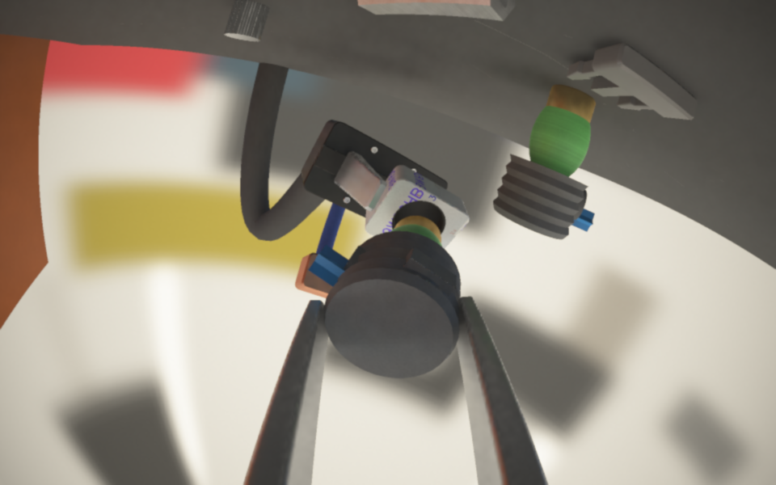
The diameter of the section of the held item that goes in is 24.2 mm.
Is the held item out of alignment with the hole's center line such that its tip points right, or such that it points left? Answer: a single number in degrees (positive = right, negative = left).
10.2
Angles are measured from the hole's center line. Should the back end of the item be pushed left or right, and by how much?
Right, 10.2°
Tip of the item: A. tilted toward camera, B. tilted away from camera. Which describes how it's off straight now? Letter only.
B
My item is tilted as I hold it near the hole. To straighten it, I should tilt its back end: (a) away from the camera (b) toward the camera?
a
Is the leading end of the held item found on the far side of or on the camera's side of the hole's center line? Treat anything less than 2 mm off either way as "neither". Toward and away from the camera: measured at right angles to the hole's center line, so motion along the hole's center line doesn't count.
far side
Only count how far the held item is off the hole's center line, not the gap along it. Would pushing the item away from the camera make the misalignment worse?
Yes
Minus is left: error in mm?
-1.9 mm
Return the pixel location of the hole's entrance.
(418, 224)
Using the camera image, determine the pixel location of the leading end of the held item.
(416, 237)
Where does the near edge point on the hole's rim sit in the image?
(415, 202)
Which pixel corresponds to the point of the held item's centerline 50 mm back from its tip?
(399, 296)
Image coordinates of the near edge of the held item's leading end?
(414, 216)
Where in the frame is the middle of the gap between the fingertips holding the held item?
(391, 315)
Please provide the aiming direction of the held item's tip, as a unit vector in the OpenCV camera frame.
[0.20, -0.43, 0.88]
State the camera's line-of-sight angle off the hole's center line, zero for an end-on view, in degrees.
34.9°
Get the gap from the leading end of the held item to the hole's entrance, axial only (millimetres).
7.7 mm
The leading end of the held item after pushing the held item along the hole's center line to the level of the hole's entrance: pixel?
(415, 228)
